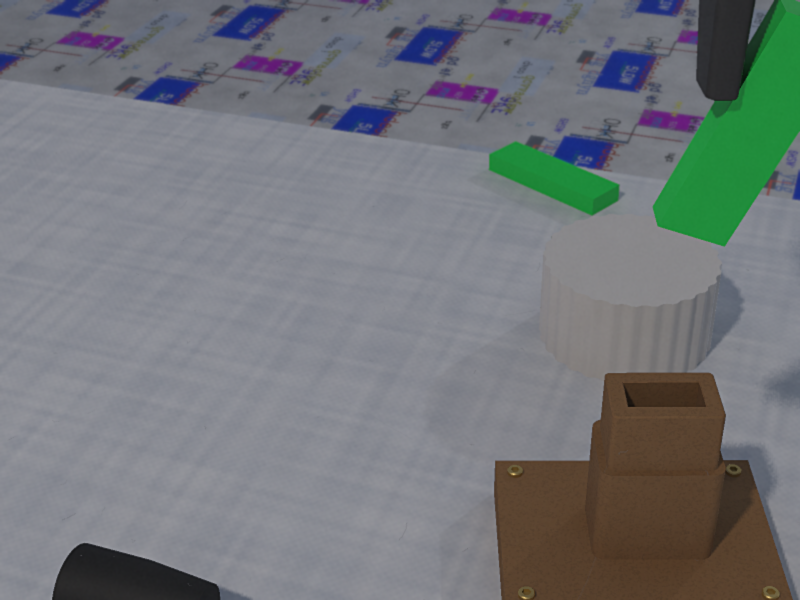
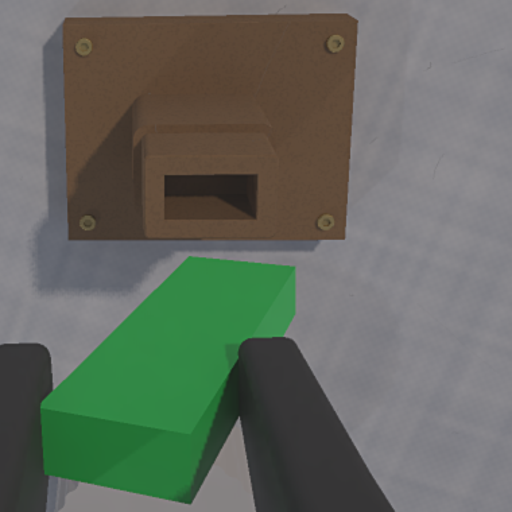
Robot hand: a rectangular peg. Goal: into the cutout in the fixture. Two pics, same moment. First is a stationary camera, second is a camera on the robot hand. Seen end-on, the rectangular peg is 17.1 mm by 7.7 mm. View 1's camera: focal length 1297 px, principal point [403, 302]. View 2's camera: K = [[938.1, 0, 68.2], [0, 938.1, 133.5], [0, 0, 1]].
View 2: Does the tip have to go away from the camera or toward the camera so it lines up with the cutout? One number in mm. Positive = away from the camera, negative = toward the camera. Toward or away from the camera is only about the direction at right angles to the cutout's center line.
3.7

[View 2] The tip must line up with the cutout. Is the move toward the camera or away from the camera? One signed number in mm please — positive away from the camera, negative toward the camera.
3.7

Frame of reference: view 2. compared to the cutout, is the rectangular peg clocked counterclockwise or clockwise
counterclockwise

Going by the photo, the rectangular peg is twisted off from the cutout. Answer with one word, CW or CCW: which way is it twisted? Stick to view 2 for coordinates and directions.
CCW

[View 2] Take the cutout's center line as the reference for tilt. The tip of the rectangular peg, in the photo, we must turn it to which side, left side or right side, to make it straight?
left

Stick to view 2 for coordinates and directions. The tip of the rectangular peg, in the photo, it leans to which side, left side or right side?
right

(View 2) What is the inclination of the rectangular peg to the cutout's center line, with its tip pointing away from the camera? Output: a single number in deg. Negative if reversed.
11

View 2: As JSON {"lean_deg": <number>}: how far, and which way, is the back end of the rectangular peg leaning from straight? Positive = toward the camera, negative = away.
{"lean_deg": 11}

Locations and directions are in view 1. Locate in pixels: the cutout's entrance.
[664, 393]

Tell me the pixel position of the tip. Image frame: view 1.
[688, 226]

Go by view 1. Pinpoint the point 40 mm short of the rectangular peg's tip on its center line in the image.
[777, 82]

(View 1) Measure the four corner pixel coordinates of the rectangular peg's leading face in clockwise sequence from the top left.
[652, 206], [718, 226], [724, 246], [657, 226]

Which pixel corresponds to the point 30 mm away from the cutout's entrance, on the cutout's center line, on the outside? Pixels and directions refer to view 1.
[676, 295]

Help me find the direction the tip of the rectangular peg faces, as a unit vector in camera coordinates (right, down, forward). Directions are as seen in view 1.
[-0.34, 0.73, 0.60]

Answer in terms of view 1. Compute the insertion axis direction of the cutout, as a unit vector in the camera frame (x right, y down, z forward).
[0.01, 0.83, 0.56]

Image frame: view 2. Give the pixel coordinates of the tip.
[241, 284]

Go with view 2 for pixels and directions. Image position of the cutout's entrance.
[210, 197]

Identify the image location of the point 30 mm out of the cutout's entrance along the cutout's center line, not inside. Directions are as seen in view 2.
[225, 253]

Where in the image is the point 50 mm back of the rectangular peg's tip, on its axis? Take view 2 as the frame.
[132, 427]

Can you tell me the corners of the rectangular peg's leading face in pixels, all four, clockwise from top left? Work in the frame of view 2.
[188, 256], [296, 266], [295, 313], [189, 301]

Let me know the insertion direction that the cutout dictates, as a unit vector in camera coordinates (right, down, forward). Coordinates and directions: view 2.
[0.06, -0.27, 0.96]

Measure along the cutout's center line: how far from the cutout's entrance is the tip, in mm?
51.4 mm

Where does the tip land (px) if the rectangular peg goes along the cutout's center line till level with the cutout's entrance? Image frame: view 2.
[211, 180]

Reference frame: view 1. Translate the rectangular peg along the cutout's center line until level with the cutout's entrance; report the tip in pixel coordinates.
[665, 403]

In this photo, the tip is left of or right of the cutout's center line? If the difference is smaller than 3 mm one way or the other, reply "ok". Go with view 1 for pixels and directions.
ok
